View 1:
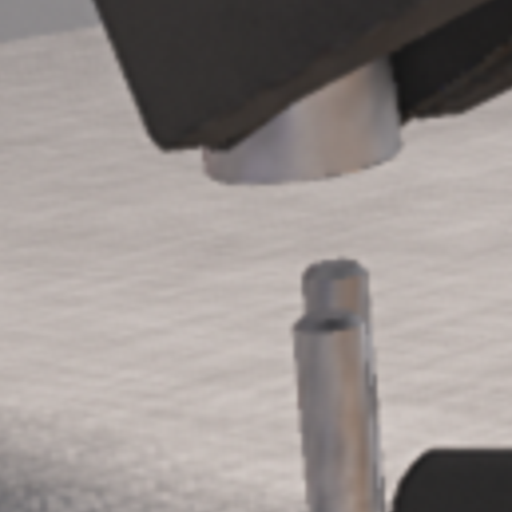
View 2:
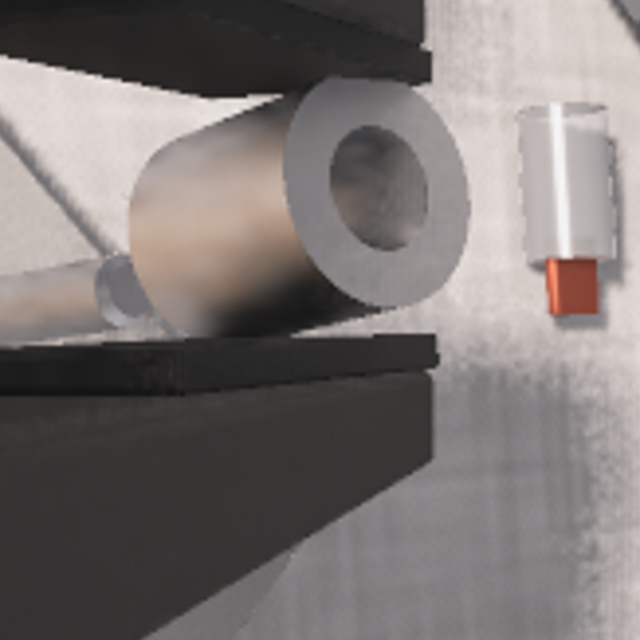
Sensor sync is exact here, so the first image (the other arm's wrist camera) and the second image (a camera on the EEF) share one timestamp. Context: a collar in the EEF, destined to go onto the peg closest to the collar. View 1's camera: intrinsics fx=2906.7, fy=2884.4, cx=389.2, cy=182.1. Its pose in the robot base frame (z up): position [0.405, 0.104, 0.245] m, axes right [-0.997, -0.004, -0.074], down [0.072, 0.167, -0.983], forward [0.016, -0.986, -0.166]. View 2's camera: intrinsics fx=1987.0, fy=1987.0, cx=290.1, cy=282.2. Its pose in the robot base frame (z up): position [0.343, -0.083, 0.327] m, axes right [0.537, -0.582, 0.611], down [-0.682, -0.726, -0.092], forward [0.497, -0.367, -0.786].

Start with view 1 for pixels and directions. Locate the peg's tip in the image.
(327, 314)

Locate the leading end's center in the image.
(303, 161)

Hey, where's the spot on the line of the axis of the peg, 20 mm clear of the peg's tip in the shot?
(308, 80)

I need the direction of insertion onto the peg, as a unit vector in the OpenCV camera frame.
[0.07, 0.98, 0.17]

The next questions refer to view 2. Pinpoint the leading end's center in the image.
(217, 240)

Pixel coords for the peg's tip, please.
(132, 289)

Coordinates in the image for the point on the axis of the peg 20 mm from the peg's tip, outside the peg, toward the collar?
(284, 265)

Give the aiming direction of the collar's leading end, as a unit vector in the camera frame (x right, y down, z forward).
[-0.61, 0.17, 0.78]

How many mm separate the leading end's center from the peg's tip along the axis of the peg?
13.6 mm

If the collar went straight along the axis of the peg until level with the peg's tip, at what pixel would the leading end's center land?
(118, 258)

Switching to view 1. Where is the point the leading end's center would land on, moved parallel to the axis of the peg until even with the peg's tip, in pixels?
(316, 321)

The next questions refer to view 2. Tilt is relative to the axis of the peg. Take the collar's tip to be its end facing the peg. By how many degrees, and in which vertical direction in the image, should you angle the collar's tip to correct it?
4° up

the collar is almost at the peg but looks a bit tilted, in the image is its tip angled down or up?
its tip is angled down.

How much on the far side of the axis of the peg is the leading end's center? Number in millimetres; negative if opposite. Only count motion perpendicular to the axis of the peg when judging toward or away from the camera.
-0.8

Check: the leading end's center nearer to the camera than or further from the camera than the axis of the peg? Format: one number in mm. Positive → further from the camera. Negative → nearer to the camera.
-0.8

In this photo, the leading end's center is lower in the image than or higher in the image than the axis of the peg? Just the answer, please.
Higher

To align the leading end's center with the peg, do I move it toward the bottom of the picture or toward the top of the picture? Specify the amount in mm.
Down, 2.7 mm
